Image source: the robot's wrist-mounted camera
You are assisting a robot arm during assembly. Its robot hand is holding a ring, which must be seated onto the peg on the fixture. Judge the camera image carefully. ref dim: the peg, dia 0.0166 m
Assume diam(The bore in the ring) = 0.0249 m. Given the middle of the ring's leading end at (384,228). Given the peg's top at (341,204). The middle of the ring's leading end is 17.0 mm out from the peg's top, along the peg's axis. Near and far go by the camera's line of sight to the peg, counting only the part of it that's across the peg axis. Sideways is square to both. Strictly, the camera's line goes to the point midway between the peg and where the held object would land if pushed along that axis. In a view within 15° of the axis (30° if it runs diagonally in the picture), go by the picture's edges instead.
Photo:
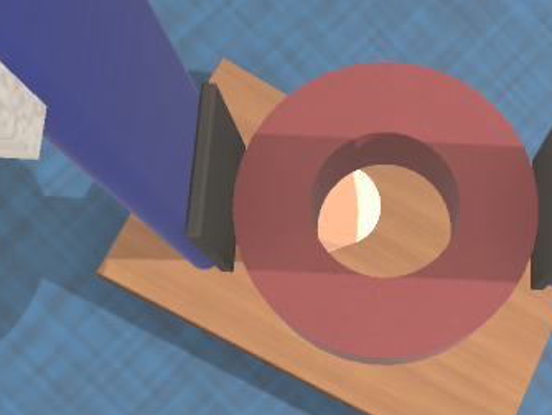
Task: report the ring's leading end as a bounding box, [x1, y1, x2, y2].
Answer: [250, 101, 519, 364]
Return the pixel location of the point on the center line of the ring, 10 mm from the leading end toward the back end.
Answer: (384,215)
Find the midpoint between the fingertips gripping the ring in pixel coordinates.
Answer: (384,215)
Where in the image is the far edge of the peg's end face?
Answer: (376,188)
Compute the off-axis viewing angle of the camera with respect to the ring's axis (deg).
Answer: 13
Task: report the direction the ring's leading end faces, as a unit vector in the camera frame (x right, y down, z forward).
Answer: [0.03, 0.24, 0.97]
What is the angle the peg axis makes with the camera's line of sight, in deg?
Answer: 17
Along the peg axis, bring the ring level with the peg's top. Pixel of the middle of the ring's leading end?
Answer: (358,237)
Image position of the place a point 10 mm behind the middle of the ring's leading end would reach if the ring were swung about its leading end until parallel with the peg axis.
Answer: (401,221)
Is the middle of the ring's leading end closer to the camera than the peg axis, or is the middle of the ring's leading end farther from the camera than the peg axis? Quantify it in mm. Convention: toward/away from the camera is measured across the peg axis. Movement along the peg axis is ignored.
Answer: 0.3 mm farther
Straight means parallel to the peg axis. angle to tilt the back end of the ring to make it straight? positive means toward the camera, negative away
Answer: -13°
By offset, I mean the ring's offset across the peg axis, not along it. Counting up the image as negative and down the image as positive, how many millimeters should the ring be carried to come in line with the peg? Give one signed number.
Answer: -7.7 mm
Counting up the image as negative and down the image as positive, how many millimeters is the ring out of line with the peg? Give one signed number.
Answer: +7.7 mm
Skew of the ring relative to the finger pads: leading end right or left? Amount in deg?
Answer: 0°
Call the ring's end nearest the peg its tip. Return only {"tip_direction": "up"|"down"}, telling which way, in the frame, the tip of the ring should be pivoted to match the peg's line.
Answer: {"tip_direction": "up"}
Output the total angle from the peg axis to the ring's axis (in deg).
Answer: 18
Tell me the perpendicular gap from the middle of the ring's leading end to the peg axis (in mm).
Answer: 7.7
